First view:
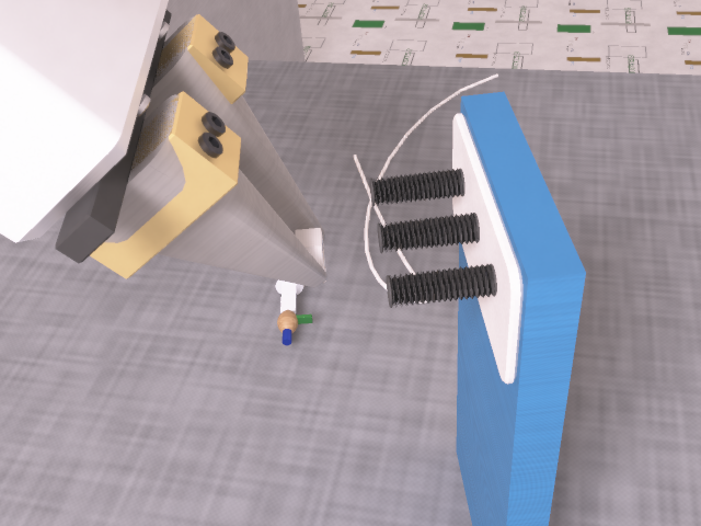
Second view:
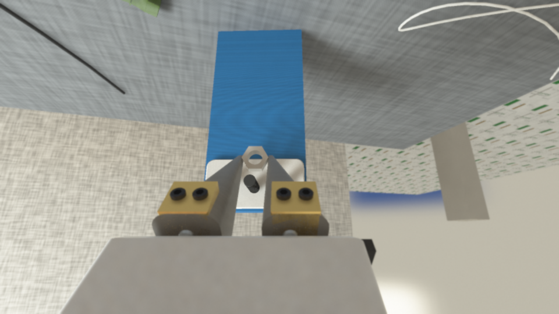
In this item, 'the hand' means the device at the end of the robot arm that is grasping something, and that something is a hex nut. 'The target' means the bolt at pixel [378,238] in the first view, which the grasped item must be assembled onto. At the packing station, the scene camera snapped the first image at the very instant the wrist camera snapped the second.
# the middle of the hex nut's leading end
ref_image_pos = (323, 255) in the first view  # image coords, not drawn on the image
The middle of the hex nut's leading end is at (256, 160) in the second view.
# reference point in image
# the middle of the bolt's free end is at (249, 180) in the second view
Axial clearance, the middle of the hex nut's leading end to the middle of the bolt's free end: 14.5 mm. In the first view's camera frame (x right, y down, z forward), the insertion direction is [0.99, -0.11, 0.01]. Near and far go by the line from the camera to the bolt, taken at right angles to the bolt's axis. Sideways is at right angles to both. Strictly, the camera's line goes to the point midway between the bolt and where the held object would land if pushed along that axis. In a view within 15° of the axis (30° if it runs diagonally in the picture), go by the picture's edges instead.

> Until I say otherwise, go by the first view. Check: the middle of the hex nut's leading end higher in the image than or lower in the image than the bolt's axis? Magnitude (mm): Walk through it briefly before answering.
Leading end at (323, 255), bolt at (378, 238)
Gap along the axis ≈ 14.5 mm
Pushed straight on, it lands at (378, 249)
Its miss has a component of 10.8 px down in the image
Scale that way ≈ 3.89 px/mm
Offset = 10.8 / 3.89 = 2.8 mm
Final answer: lower, 2.8 mm
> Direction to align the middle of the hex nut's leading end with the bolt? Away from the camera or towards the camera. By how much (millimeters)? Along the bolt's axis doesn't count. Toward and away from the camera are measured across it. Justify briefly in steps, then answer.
The first view: leading end at (323, 255), bolt at (378, 238)
The second view: leading end at (256, 160), bolt at (249, 180)
Let g be the gap along the axis, d the offset away from the first view's camera, and s the offset downward in the first view
s ≈ 2.8 mm
In the first view it looks 14.9 mm out along the axis: 1.0 g + 0.05 d = 14.9
In the second view it looks 9.2 mm across the axis (right is positive): 0.99 d - 0.1 s = 9.2
Solving: g = 14.4 mm, d = 9.6 mm
Final answer: towards, 9.6 mm
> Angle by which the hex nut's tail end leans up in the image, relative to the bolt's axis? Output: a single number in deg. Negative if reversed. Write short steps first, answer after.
Leading end at (323, 255)
10 mm back along its center line: (285, 258)
If it were straight, that would be at (285, 259)
The difference has a component of 0.9 px up in the image
At about 3.8 px/mm, that's 0.9 / 3.8 = 0.2 mm
Its tail end leans asin(0.2 / 10) = 1° that way, so its leading end points down in the image
Final answer: +1
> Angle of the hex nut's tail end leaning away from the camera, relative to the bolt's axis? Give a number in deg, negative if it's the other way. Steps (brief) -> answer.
If it were straight, the hex nut would be seen about 91° from end-on
It's seen about 92° from end-on
Its tail end leans 92 - 91 = 1° away from the camera, so its leading end points towards the camera
Final answer: +1
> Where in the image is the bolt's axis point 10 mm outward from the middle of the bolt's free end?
(339, 242)
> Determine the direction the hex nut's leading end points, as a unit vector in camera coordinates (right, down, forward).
[1.00, -0.09, -0.01]
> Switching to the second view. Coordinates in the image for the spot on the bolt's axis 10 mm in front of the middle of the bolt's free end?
(247, 176)
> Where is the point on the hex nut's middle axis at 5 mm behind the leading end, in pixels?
(255, 158)
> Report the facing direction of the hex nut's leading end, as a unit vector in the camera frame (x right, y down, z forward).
[0.00, 0.31, 0.95]
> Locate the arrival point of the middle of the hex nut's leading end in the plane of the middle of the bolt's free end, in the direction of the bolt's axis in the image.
(258, 167)
